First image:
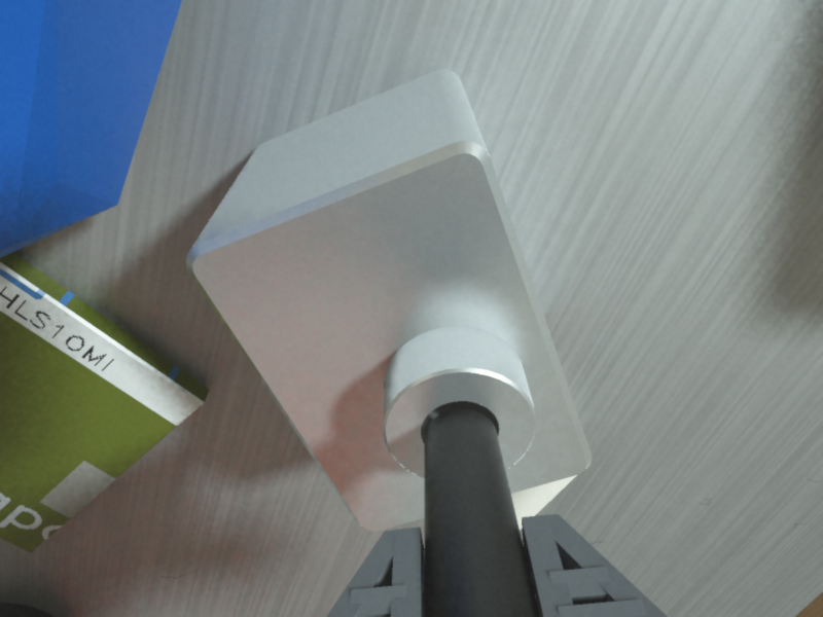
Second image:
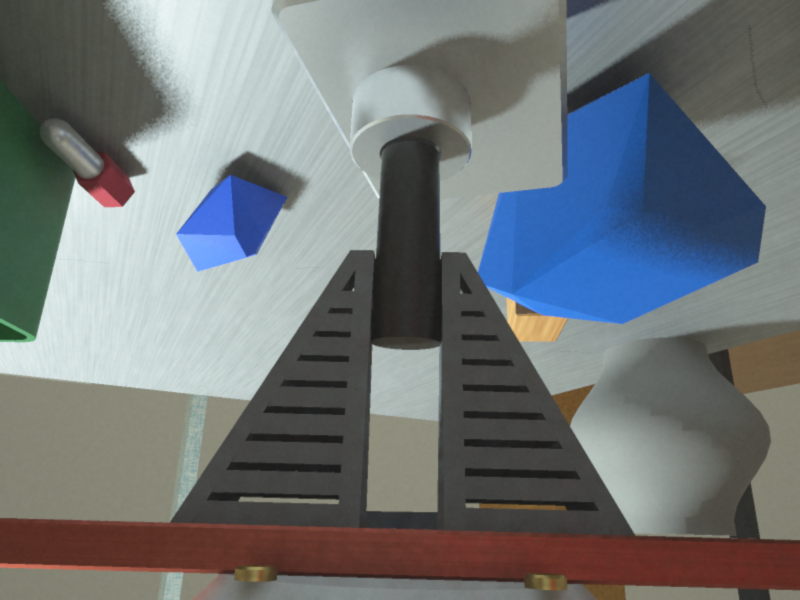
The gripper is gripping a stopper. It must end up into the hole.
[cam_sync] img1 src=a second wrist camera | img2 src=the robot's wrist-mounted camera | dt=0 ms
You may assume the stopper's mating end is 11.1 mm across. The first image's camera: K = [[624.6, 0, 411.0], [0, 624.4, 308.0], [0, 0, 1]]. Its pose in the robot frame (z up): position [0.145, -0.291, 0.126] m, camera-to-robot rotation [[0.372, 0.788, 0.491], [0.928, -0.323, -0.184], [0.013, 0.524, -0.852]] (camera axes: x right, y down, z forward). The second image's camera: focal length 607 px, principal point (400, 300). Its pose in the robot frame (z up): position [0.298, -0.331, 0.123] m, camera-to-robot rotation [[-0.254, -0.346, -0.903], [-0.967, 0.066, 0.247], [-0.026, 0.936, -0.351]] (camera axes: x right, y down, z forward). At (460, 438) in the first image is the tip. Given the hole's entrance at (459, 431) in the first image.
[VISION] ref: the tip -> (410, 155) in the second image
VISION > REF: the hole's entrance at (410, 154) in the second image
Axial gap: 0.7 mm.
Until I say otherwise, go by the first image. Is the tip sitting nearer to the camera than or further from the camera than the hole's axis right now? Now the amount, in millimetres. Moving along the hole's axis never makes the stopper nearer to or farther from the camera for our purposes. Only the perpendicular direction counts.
1 mm further
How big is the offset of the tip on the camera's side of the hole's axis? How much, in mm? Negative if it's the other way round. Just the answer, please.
-1
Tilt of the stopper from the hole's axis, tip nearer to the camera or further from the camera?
Further
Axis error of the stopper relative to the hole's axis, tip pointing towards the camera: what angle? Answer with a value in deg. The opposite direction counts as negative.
-6
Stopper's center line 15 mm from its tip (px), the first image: (469, 515)
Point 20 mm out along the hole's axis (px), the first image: (473, 549)
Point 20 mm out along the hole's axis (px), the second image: (408, 254)
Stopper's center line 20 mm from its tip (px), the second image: (408, 260)
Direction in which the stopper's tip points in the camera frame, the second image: [0.03, -0.97, 0.25]
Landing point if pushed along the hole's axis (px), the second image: (410, 152)
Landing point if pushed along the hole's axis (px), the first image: (460, 435)
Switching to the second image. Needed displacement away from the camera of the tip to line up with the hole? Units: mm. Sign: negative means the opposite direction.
+1
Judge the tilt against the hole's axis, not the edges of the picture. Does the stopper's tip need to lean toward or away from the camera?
It needs to lean away from the camera.
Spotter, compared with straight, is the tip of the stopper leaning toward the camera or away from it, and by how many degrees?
Toward the camera, 6°
